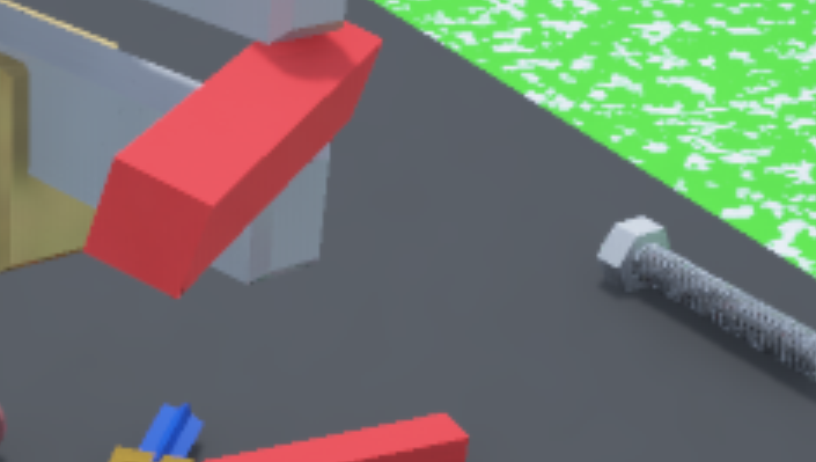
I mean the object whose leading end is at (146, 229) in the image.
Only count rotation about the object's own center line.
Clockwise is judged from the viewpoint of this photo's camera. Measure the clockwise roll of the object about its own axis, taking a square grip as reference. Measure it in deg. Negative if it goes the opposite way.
17
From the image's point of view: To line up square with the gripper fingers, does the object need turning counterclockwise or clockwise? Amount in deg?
counterclockwise, 17°
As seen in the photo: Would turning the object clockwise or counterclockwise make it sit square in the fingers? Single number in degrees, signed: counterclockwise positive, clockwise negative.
17
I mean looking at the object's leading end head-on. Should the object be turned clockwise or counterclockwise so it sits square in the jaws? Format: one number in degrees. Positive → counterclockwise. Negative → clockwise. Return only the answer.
17
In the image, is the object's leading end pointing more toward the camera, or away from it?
toward
